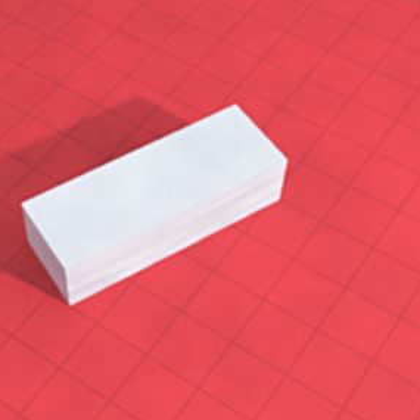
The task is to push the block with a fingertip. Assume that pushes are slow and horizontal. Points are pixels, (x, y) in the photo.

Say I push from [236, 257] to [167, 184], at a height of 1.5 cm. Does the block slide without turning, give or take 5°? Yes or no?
No
